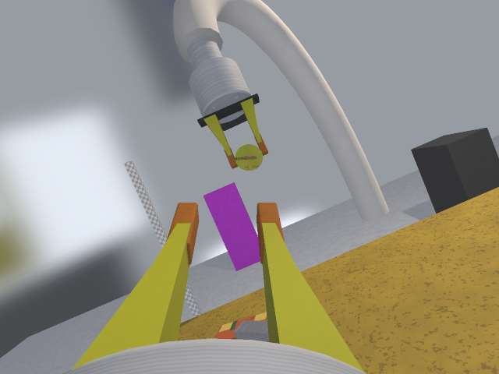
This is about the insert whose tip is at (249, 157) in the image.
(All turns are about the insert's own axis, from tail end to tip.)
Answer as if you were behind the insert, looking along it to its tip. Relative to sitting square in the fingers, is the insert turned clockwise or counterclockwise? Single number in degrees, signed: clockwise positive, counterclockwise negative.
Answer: -20
